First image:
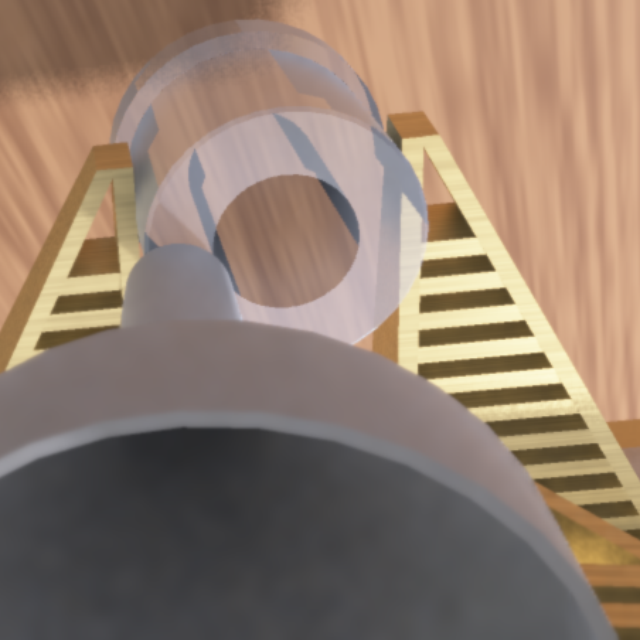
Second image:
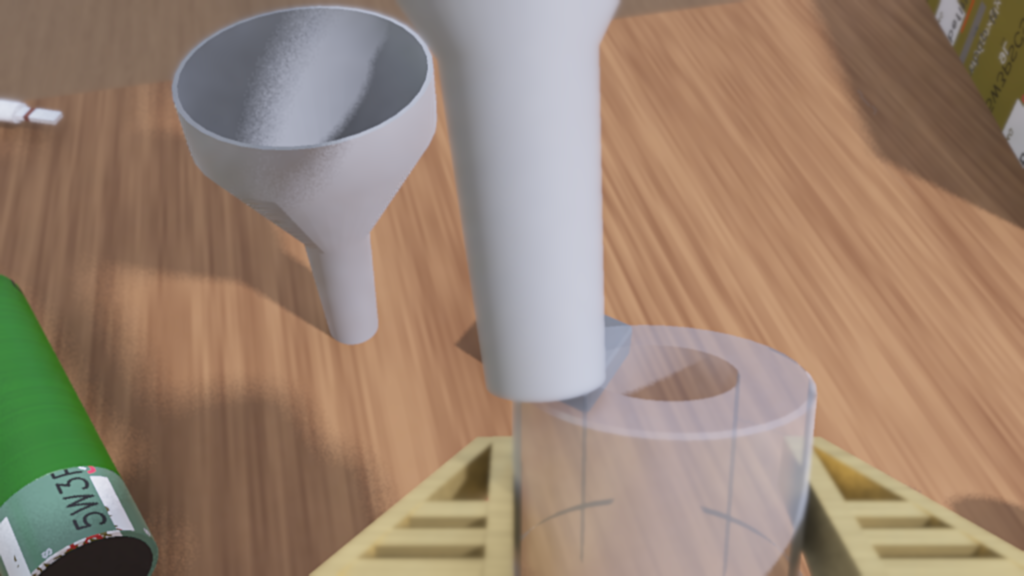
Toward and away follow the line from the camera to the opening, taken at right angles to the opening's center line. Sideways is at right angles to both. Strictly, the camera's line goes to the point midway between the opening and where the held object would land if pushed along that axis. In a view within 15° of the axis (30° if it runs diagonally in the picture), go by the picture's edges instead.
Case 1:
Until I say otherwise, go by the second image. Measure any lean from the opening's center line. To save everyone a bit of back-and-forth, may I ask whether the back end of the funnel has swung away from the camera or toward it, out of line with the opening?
Away
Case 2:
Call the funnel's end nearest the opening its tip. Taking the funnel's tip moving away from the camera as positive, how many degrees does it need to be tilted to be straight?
2.5°
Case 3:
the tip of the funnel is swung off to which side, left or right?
right
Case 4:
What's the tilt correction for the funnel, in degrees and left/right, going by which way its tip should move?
5.2° left
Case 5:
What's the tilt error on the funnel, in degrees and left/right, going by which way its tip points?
5.2° right
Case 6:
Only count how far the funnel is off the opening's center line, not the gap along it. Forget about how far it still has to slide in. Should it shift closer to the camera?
No
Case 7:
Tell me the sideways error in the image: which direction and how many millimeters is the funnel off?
Left, 9.9 mm
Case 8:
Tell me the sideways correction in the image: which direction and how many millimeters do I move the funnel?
Right, 9.9 mm
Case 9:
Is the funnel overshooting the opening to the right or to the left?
left
